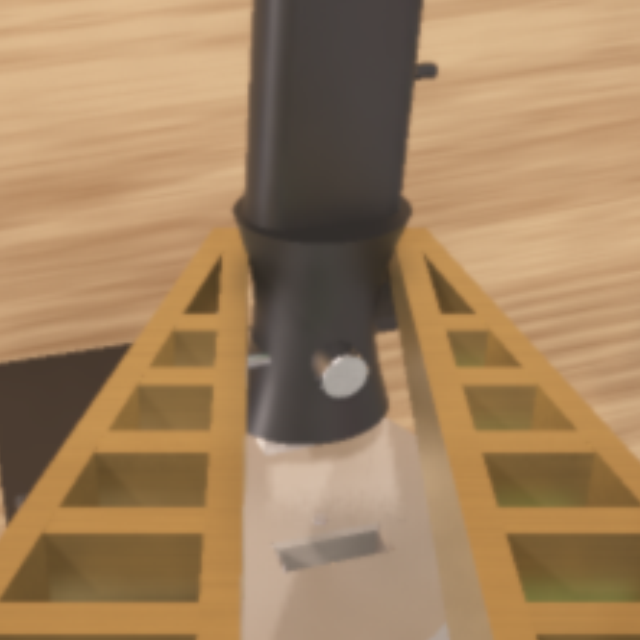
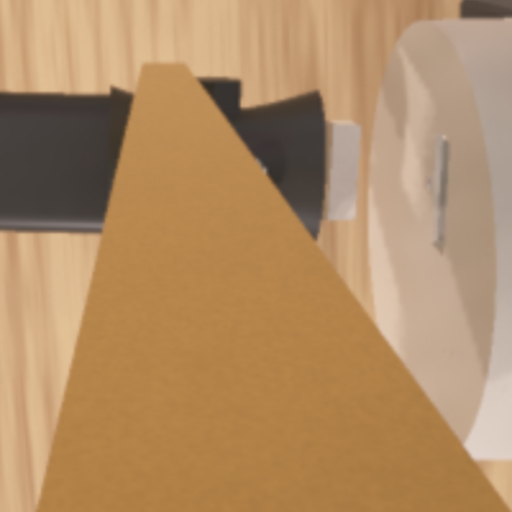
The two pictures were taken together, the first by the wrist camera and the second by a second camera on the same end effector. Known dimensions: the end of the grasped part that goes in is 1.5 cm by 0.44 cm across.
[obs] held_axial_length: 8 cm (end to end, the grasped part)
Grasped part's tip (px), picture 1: (305, 438)
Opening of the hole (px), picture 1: (333, 546)
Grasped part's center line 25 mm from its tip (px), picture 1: (316, 295)
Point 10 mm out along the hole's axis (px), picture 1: (335, 493)
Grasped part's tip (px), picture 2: (355, 170)
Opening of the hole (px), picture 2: (439, 194)
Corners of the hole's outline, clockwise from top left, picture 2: (437, 138), (447, 145), (442, 250), (432, 240)
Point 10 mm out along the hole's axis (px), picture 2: (369, 195)
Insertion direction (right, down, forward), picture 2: [1.00, -0.02, -0.01]
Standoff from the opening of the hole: 9.0 mm
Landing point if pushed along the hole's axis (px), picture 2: (412, 169)
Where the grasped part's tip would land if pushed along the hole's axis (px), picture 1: (304, 485)

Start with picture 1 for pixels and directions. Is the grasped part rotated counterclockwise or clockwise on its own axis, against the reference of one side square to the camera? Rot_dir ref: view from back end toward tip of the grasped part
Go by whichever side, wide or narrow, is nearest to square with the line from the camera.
Counterclockwise

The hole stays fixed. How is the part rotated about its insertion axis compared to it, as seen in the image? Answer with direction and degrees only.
counterclockwise 4 degrees

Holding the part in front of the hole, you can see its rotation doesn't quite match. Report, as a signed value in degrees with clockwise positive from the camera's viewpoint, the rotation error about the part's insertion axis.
-4 degrees

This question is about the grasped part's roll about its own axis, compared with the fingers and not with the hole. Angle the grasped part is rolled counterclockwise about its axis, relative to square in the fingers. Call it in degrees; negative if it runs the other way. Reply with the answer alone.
20

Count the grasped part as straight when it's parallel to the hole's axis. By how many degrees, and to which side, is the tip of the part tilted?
2° to the left

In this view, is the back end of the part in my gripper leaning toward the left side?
No

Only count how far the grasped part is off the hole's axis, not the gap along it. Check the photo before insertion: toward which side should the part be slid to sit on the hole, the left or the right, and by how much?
The right, 4.6 mm

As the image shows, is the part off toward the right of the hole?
No

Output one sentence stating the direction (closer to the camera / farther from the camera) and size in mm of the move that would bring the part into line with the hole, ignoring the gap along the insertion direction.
Move it 13.3 mm closer to the camera.

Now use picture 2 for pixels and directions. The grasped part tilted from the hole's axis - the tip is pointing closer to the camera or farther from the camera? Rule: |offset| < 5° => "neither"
neither
